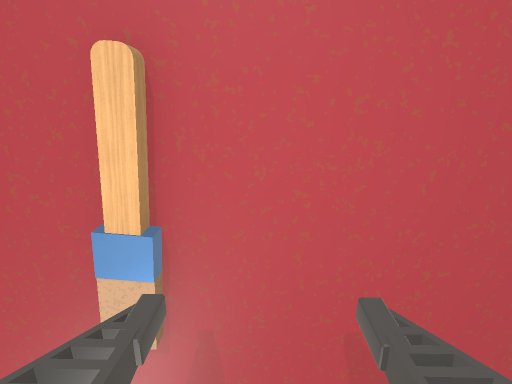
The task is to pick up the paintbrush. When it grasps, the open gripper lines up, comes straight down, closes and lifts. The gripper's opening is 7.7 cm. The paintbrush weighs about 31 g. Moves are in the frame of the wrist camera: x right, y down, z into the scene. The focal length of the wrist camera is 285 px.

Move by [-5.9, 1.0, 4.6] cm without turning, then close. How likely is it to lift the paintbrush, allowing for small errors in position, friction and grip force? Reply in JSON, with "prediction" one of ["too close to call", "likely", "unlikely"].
{"prediction": "likely"}

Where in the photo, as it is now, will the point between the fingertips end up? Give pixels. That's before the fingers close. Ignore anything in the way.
[155, 290]

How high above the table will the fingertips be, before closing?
0.3 cm

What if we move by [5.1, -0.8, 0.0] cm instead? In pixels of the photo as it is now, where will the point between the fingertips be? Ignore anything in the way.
[385, 285]

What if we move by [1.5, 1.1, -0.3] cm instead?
[298, 338]

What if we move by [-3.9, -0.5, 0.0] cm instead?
[163, 294]

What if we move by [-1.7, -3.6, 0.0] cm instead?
[218, 217]
